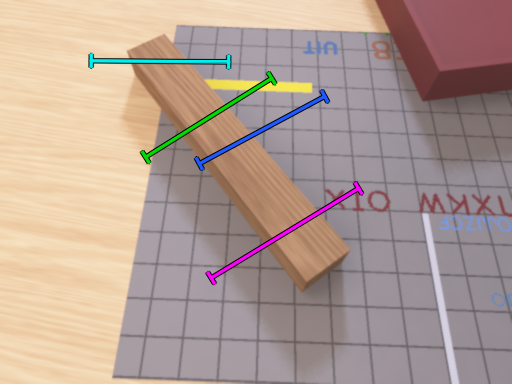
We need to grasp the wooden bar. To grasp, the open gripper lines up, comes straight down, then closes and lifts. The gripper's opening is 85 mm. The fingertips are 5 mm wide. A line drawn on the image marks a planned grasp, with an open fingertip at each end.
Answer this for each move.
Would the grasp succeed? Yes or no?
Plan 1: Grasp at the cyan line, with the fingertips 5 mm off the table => No
